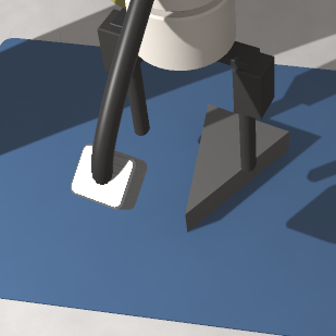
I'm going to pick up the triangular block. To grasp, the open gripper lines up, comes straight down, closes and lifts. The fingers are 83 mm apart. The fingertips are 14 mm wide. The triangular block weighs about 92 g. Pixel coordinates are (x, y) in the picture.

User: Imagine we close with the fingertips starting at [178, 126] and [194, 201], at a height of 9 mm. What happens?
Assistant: A finger hits the triangular block on the way in.
